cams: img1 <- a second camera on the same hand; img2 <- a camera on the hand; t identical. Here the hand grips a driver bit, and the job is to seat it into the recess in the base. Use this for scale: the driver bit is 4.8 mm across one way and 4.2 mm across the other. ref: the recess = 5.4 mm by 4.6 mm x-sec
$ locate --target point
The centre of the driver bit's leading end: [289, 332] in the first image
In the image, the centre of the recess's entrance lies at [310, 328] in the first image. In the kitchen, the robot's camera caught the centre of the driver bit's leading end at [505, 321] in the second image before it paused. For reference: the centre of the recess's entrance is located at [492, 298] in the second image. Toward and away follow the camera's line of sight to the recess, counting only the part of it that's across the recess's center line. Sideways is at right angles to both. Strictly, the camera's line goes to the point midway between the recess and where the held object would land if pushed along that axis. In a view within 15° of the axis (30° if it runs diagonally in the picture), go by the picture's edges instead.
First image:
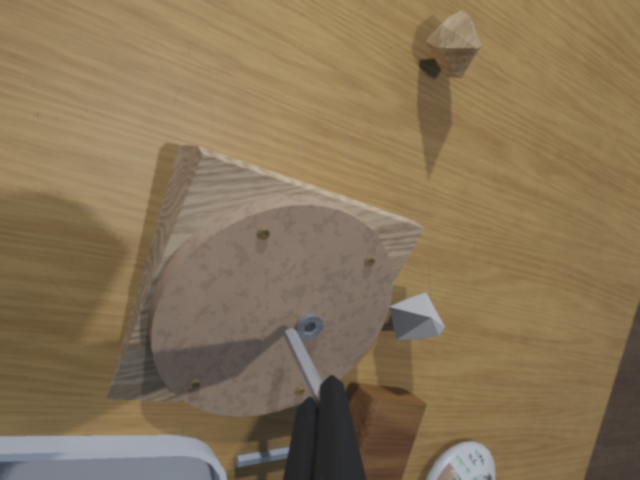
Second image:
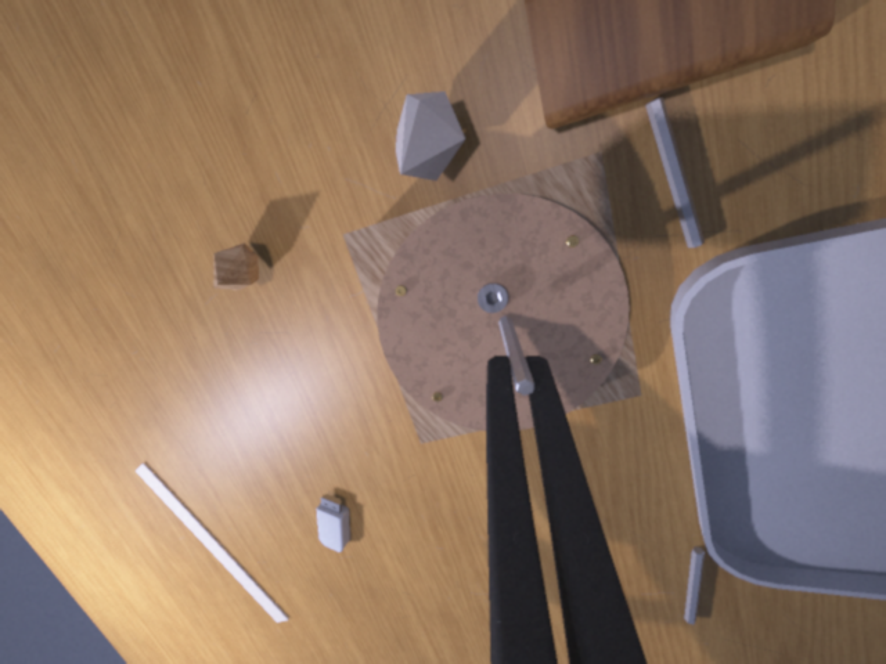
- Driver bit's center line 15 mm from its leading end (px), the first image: [302, 360]
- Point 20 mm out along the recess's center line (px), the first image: [333, 363]
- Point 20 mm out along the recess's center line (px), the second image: [495, 314]
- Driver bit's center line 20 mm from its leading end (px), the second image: [511, 343]
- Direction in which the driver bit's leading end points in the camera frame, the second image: [0.04, -0.38, 0.93]
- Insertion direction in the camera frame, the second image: [0.07, -0.33, 0.94]
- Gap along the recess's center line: 2 mm
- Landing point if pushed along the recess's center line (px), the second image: [504, 319]
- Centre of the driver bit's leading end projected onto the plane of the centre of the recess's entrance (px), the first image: [288, 330]
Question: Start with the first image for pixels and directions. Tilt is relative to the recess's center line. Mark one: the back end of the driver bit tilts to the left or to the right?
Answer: left
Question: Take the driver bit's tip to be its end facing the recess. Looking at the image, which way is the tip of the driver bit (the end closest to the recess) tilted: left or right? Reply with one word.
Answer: right
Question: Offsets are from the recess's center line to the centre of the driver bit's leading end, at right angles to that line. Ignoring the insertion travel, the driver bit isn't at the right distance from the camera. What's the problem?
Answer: It's too close to the camera.
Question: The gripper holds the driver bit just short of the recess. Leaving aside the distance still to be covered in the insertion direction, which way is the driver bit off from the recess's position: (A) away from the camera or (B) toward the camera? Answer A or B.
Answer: B
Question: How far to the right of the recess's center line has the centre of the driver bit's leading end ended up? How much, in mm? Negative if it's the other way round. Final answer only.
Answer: -7
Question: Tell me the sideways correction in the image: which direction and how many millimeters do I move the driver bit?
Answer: Right, 7 mm
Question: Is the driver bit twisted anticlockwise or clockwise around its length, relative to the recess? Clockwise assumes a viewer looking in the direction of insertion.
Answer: Clockwise
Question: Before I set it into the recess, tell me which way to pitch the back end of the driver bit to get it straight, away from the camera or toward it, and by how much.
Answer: Away from the camera by 1.8°
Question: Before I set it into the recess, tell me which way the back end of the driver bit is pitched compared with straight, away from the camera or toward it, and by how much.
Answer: Toward the camera by 1.8°
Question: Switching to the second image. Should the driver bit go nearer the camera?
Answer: Yes
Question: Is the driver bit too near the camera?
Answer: No
